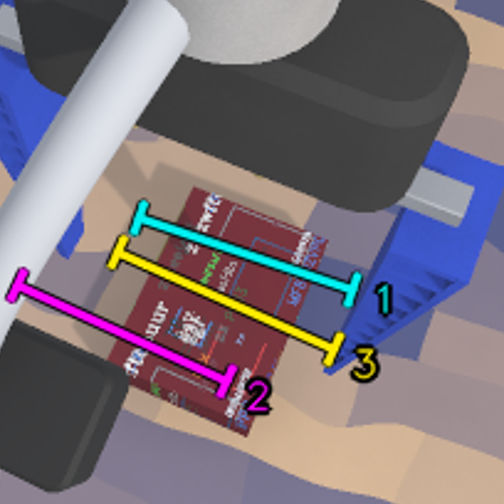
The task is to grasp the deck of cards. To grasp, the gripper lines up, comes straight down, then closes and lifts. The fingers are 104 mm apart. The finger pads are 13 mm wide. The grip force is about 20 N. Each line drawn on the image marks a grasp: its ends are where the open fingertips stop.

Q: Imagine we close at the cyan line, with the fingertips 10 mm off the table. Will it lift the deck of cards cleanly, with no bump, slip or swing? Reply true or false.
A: true
